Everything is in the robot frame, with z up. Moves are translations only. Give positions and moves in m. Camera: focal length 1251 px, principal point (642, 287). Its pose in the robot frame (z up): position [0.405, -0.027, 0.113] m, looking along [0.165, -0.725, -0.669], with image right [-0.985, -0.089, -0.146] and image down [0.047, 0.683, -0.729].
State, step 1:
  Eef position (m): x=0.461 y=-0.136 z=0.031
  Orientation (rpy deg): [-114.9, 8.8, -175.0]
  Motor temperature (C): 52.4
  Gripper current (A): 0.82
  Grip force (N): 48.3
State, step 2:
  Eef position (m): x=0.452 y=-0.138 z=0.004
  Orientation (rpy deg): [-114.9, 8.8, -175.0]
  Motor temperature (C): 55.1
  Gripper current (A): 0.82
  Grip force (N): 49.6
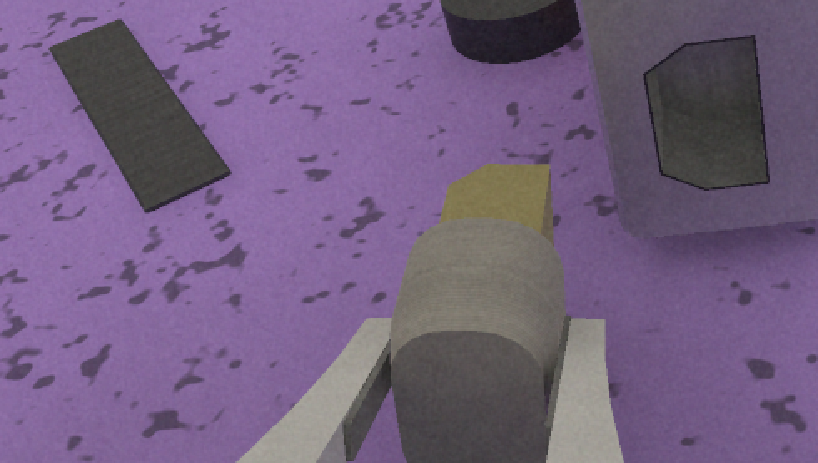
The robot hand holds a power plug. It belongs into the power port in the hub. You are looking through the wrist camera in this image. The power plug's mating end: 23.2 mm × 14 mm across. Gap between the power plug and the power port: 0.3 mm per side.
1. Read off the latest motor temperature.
55.1 C

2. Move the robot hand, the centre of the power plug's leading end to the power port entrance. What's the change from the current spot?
x=-0.029 y=-0.011 z=0.009
